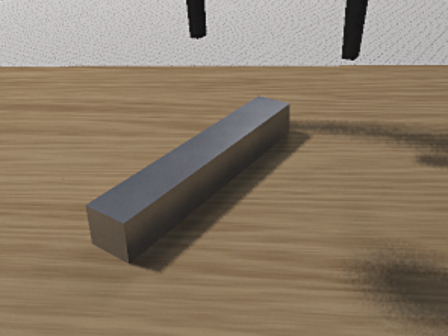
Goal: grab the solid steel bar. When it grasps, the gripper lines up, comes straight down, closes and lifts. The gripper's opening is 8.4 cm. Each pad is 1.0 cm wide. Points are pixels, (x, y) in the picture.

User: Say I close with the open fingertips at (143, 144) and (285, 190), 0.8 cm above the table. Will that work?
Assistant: Yes
